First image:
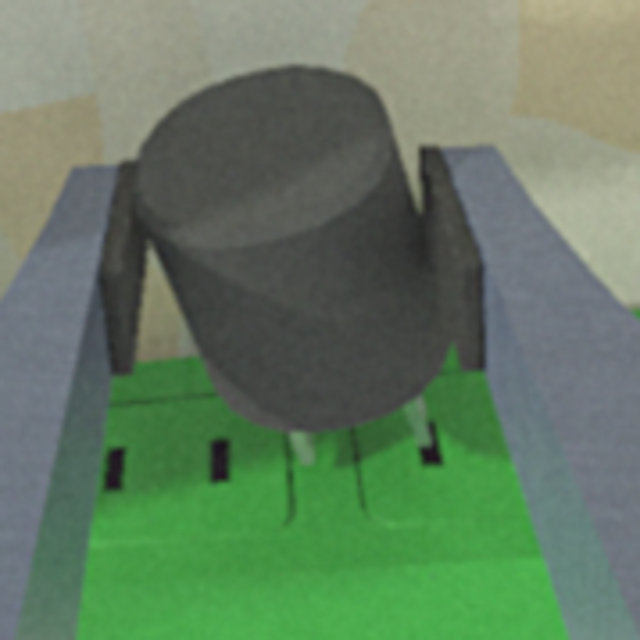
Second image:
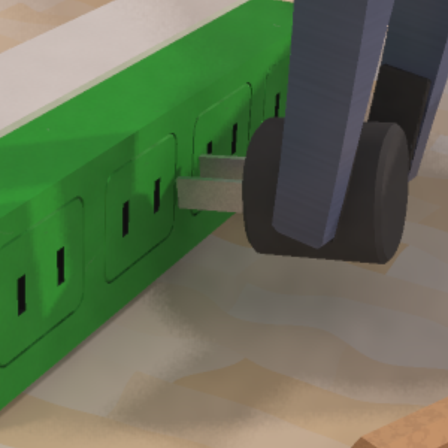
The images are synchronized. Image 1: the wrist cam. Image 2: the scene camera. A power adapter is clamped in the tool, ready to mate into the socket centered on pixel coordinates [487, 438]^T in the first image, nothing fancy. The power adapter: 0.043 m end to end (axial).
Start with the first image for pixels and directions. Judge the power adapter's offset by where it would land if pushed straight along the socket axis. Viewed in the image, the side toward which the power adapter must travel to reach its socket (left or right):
Right
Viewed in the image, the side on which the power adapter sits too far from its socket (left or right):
Left
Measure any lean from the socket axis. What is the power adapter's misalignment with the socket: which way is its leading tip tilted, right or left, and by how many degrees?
Right, 6 degrees
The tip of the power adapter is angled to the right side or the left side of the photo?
It is angled to the right side.
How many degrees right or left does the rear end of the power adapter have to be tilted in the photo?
6° right.
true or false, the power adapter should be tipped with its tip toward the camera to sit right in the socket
true
